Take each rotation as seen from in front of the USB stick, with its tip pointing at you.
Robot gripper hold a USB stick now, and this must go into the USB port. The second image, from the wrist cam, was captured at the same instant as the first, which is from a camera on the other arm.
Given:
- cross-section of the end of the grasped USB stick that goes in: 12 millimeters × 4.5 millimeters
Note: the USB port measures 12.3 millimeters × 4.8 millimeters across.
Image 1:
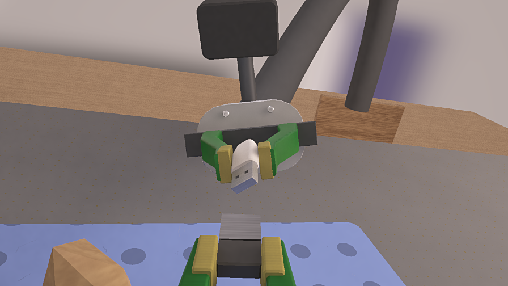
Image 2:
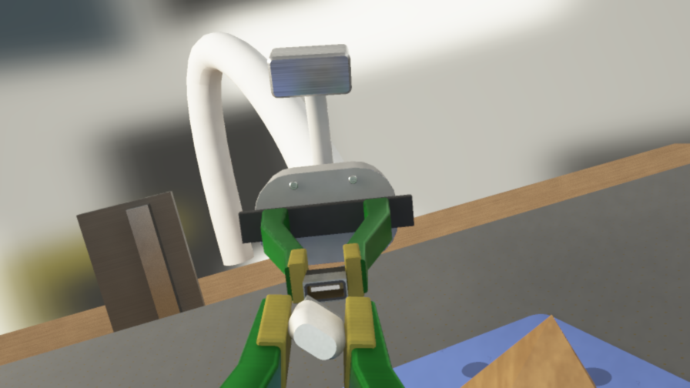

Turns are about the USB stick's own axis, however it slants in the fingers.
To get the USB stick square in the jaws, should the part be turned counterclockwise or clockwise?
clockwise
